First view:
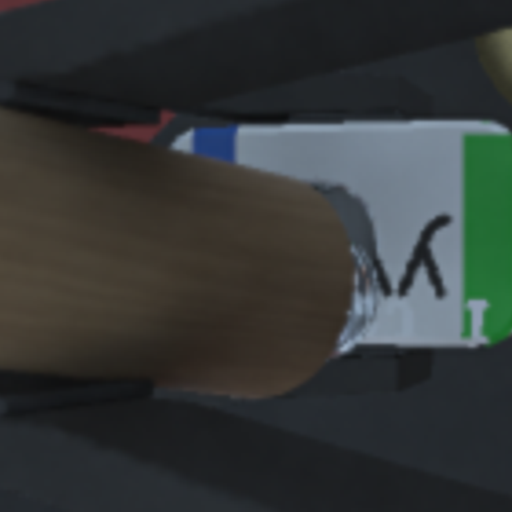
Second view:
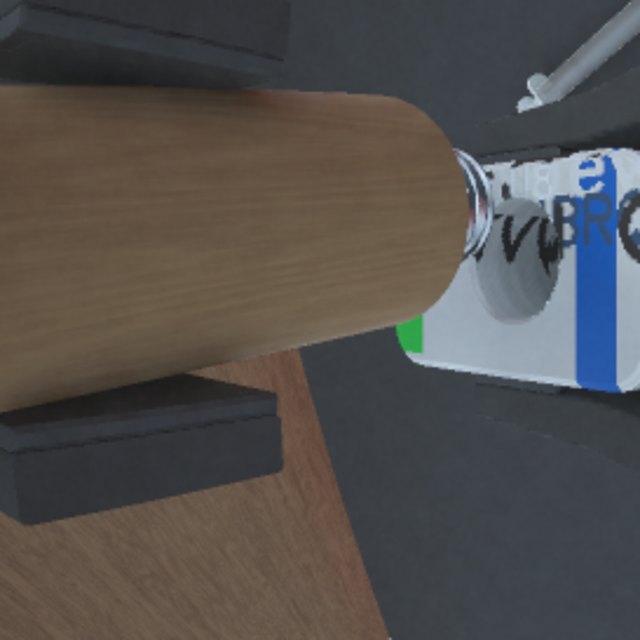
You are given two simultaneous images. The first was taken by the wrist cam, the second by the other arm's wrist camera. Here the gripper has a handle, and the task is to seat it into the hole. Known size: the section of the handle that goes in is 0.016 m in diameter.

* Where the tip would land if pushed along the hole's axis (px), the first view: (343, 295)
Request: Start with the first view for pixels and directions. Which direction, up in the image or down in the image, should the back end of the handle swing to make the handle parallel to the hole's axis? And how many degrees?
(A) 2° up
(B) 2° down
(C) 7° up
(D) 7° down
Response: D
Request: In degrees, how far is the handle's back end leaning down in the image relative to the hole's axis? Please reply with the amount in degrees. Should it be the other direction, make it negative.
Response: -7
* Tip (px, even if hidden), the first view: (328, 297)
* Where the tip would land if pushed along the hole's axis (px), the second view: (492, 208)
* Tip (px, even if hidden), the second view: (445, 205)
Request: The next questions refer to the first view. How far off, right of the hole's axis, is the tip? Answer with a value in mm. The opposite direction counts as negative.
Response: 3.9
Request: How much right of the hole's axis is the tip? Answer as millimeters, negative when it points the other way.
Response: 3.9
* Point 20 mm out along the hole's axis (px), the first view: (271, 241)
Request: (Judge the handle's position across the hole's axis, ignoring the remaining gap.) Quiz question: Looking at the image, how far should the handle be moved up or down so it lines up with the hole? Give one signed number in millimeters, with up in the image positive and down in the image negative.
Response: +6.9 mm
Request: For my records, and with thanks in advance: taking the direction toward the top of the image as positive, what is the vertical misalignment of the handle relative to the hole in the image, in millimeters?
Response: -6.9 mm
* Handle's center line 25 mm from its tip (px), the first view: (207, 276)
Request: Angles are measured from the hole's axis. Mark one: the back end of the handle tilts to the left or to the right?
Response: left
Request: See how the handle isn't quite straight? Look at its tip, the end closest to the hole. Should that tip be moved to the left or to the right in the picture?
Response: Left
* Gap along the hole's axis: 8.2 mm
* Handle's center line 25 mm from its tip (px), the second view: (314, 216)
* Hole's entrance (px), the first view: (315, 244)
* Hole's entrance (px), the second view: (512, 258)
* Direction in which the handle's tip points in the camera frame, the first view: [0.71, 0.14, 0.69]
